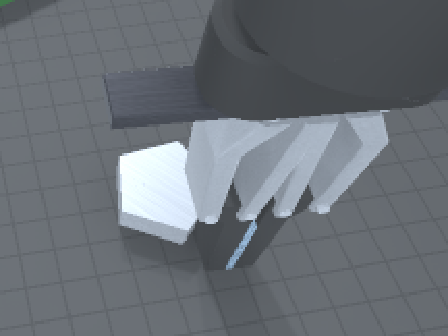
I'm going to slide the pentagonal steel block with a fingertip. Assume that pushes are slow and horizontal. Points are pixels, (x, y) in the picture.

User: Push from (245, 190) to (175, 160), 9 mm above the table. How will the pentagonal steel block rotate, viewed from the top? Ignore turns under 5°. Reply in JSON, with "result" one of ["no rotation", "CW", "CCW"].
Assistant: {"result": "CCW"}

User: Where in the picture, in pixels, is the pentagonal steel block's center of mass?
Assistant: (163, 191)
